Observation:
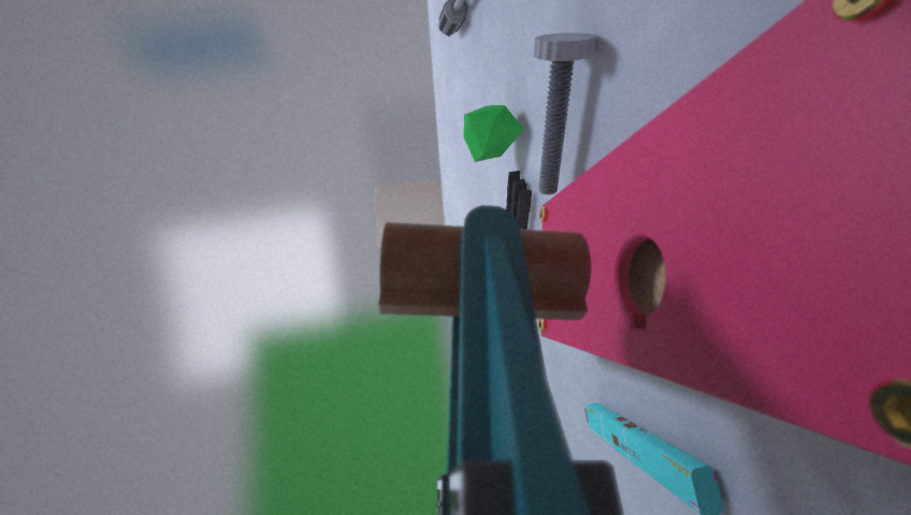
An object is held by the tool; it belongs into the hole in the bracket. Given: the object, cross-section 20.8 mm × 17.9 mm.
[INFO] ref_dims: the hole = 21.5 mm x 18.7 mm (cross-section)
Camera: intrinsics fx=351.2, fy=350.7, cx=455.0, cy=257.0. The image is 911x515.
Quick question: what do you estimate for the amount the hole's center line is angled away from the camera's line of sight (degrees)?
58.2 deg
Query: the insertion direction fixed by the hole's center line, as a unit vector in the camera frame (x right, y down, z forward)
[1.00, 0.05, 0.08]
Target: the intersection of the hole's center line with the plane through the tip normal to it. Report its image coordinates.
(576, 273)
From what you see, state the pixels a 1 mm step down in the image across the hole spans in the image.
4.3
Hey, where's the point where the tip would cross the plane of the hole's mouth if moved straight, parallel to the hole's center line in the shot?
(632, 272)
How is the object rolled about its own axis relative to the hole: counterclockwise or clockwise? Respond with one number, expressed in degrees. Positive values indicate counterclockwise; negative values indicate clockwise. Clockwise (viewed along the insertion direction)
+27.2
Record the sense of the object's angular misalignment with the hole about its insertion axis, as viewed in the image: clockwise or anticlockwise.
anticlockwise
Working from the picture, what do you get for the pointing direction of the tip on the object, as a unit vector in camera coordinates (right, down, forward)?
[1.00, 0.05, 0.08]
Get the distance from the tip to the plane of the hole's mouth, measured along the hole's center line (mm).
15 mm
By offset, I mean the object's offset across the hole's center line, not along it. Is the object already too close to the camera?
No
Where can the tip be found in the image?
(573, 270)
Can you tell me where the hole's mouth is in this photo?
(636, 276)
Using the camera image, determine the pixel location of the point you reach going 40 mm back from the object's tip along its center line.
(403, 262)
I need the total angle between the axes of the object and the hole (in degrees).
0.0 deg
